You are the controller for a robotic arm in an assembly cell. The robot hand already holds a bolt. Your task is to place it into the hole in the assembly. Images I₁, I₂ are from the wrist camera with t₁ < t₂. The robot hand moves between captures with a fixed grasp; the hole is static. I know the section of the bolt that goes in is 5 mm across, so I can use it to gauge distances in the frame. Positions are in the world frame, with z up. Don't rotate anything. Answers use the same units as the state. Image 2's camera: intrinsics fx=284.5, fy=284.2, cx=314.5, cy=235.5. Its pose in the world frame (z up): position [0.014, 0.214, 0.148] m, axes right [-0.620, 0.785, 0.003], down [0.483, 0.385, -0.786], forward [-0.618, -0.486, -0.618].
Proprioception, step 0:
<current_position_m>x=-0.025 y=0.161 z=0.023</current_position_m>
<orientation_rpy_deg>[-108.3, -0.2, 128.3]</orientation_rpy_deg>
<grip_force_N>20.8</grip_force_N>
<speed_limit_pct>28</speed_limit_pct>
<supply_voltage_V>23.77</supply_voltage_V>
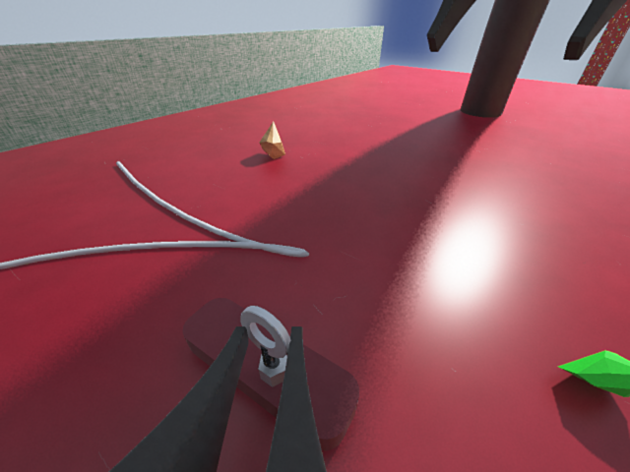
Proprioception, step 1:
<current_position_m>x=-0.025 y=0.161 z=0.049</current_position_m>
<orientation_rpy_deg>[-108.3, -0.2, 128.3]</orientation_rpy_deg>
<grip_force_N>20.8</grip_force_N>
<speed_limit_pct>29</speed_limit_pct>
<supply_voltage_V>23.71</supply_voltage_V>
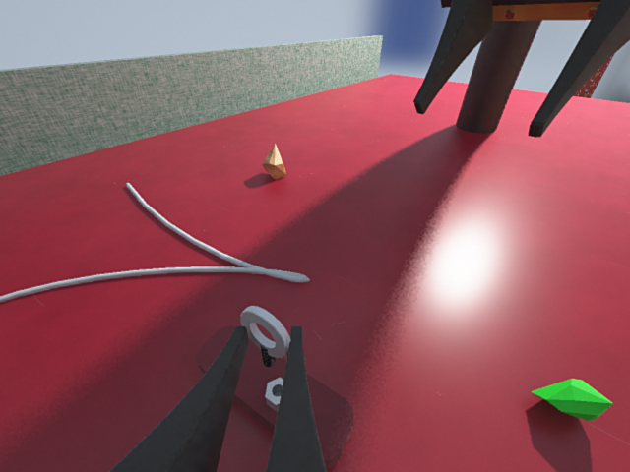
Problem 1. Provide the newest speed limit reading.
29%
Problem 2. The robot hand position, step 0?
x=-0.025 y=0.161 z=0.023
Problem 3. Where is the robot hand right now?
x=-0.025 y=0.161 z=0.049
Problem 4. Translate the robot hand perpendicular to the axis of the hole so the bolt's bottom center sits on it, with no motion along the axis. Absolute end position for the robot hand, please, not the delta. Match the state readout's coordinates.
x=-0.026 y=0.162 z=0.049
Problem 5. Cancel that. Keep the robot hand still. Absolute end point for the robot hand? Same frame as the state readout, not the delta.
x=-0.025 y=0.161 z=0.049
